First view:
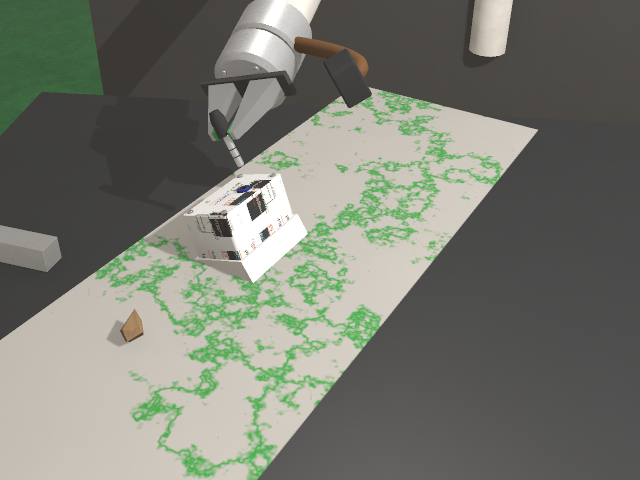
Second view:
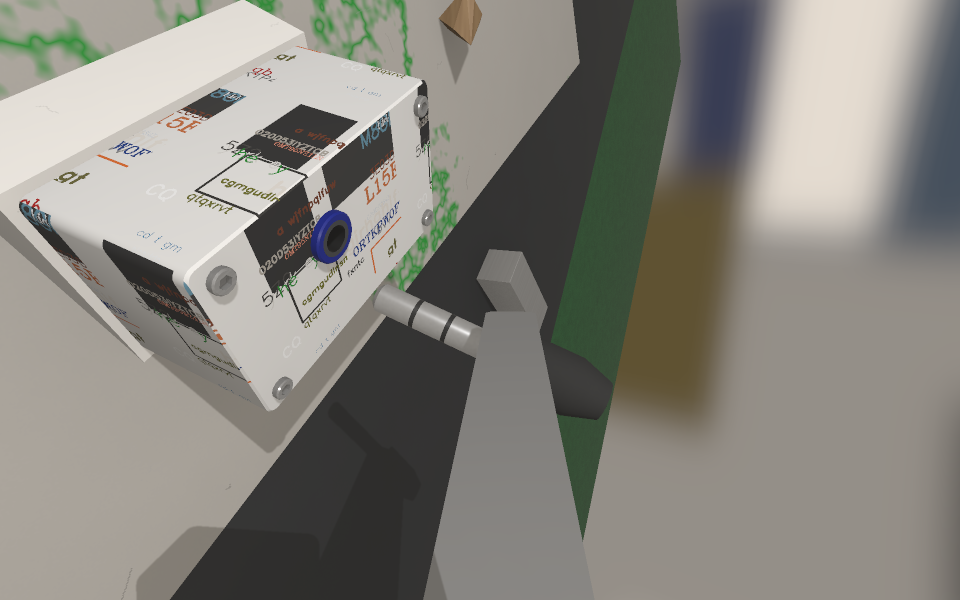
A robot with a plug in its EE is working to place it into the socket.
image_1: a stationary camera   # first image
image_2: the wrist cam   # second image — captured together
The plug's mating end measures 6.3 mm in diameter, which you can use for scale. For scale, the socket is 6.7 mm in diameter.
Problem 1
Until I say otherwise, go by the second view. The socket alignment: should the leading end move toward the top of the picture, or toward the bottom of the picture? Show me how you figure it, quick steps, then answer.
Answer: Leading end at [377, 295], socket at [336, 238]
Gap along the axis ≈ 16.8 mm
Pushed straight in, it lands at [314, 269]
Its miss has a component of 36.8 px toward the bottom of the picture
Scale that way ≈ 4.38 px/mm
Offset = 36.8 / 4.38 = 8.4 mm
Final answer: Up

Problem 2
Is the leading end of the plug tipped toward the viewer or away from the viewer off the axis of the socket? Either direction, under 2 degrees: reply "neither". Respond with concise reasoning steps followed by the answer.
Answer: If it were straight, the plug would be seen about 64° from end-on
It's seen about 73° from end-on
Its back end leans 73 - 64 = 9° away from the viewer, so its leading end points toward the viewer
Final answer: Toward

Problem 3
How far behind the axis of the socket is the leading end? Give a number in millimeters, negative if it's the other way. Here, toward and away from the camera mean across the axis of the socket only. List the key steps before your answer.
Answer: The second view: leading end at [377, 295], socket at [336, 238]
The first view: leading end at [241, 166], socket at [243, 187]
Let g be the gap along the axis, d the offset away from the second view's camera, and s the offset downward in the second view
s ≈ 8.4 mm
In the second view it looks 12.1 mm out along the axis: 0.84 g + 0.54 d - 0.02 s = 12.1
In the first view it looks 4.6 mm across the axis (right is positive): -0.99 d + 0.14 s = 4.6
Solving: g = 16.8 mm, d = -3.5 mm
Final answer: -3.5
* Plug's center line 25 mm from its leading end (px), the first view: [228, 140]
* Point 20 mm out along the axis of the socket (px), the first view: [236, 166]
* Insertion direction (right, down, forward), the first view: [0.26, 0.87, 0.41]
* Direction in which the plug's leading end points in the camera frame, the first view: [0.41, 0.84, 0.34]
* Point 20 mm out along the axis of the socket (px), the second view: [410, 267]
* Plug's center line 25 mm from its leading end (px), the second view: [482, 344]
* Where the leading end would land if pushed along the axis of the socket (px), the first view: [247, 183]

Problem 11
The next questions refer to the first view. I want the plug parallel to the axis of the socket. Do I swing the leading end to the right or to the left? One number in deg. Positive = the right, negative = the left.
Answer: -9
